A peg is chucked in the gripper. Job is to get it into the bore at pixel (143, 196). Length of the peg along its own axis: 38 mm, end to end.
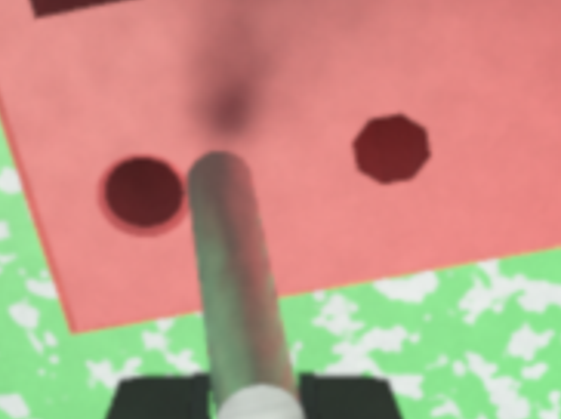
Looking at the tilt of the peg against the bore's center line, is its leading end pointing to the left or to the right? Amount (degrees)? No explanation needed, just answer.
left, 4°

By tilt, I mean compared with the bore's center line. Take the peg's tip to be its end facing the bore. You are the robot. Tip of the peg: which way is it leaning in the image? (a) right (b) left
b

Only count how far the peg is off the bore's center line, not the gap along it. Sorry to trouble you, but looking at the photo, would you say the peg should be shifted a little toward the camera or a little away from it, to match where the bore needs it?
away

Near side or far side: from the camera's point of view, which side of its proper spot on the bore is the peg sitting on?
Near side

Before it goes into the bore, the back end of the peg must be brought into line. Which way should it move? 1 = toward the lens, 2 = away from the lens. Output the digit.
2

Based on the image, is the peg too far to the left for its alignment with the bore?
No

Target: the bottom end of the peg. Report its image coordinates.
(219, 181)

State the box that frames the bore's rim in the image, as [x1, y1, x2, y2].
[103, 160, 183, 231]

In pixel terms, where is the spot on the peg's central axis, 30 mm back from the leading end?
(249, 359)

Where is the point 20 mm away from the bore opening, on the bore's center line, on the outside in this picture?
(128, 326)

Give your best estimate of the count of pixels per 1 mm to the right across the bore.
12.0

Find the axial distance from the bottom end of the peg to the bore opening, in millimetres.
6.7 mm

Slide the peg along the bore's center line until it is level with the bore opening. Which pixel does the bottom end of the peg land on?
(221, 142)

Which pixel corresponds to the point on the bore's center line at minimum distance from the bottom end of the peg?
(138, 237)

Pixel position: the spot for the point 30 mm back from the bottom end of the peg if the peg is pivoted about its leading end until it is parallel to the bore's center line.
(208, 402)
